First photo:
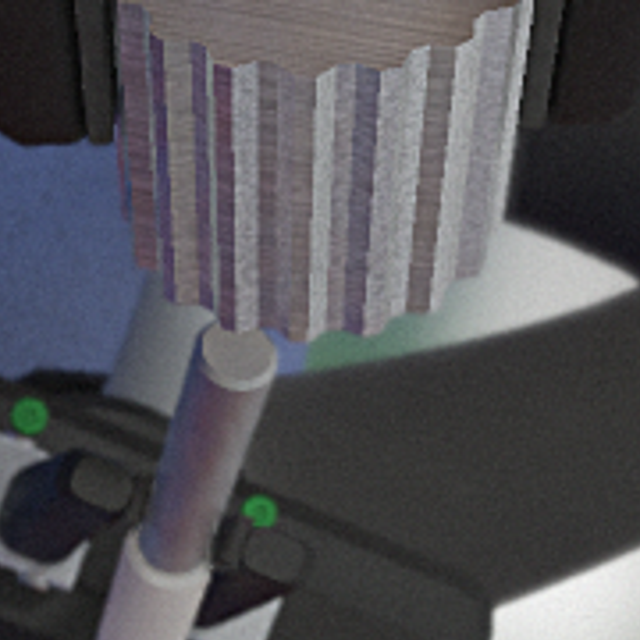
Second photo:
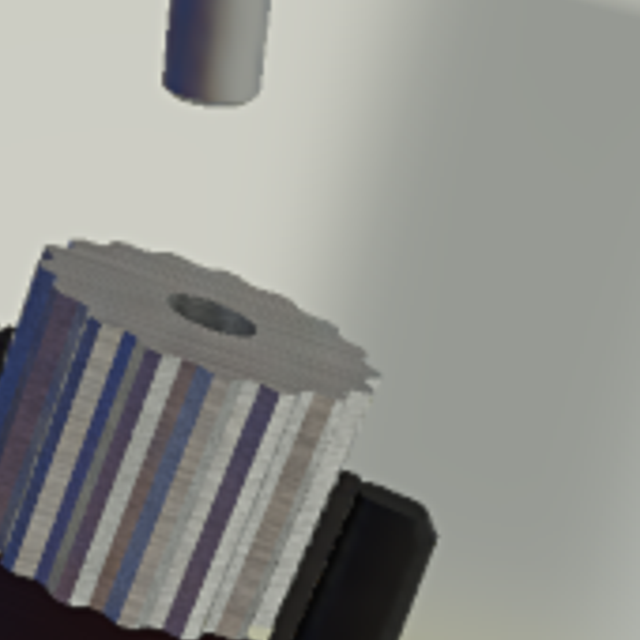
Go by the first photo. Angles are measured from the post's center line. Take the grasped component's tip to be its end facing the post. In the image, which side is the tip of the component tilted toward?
Right
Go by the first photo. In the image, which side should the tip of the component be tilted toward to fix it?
Left
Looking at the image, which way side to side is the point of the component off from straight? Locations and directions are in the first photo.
Right
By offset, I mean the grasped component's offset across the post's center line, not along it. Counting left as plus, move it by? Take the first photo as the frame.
1.6 mm
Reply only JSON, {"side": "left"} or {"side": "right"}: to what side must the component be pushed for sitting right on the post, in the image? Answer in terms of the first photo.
{"side": "left"}
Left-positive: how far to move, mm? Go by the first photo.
1.6 mm
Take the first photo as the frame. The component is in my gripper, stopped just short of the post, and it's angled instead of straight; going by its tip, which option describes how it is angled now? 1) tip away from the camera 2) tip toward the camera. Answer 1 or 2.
2
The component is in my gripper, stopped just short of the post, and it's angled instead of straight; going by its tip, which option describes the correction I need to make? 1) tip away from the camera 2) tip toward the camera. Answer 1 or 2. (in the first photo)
1
